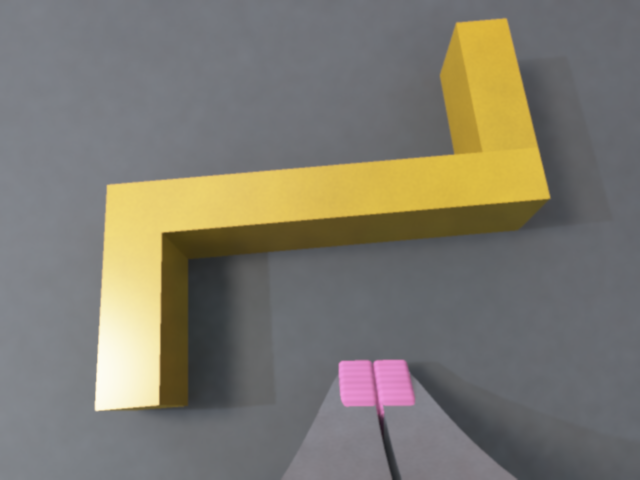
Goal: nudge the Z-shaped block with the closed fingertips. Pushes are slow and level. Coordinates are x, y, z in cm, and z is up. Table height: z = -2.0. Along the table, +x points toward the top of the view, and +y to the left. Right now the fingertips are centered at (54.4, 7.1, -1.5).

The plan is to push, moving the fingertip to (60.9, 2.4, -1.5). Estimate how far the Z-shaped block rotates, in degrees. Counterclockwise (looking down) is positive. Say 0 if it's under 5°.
16

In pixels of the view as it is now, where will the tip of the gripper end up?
(522, 159)

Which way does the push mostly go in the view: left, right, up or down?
up

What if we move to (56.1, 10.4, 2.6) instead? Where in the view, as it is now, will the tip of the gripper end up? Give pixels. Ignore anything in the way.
(221, 285)

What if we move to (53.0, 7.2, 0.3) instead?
(374, 441)
